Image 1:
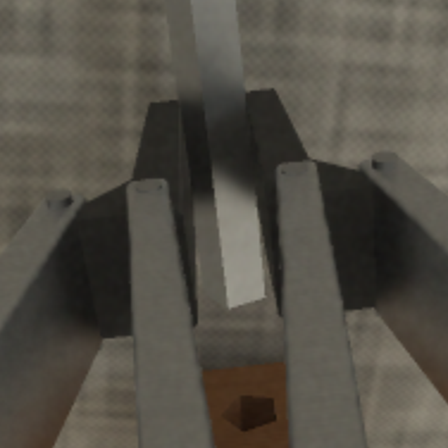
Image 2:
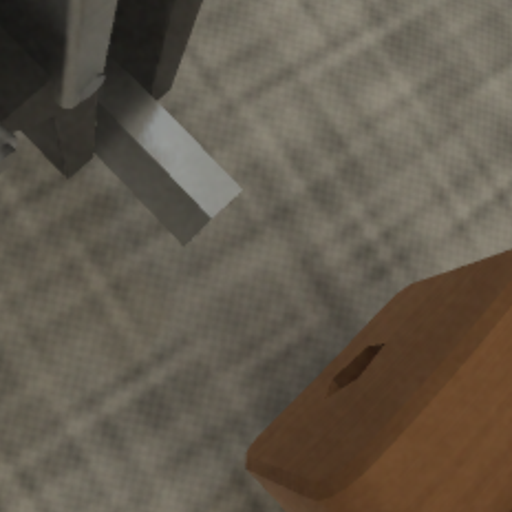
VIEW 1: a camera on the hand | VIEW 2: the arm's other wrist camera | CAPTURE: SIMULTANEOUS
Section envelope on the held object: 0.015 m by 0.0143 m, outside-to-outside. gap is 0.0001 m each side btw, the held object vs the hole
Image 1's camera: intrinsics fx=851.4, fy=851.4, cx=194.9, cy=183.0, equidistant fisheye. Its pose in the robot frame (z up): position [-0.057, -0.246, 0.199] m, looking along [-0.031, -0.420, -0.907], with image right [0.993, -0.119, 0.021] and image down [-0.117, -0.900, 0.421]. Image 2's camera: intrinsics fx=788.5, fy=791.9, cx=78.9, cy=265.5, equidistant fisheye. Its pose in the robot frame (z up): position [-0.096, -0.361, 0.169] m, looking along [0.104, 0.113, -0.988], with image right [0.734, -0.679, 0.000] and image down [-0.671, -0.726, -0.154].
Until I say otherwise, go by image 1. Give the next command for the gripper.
It's lined up and straight, so guide it straight in.
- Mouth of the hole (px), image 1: (250, 412)
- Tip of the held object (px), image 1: (236, 290)
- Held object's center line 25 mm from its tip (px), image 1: (226, 196)
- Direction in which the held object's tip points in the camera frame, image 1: [0.12, 0.90, 0.42]
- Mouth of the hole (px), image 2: (353, 369)
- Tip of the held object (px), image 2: (214, 218)
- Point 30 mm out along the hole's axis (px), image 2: (245, 251)
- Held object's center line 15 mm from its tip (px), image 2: (158, 160)
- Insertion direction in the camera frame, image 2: [0.68, 0.73, -0.11]
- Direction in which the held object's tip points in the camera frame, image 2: [0.68, 0.73, -0.11]
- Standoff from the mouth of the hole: 38.5 mm
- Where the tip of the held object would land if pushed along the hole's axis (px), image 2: (353, 369)
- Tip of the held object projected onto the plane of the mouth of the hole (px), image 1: (250, 412)
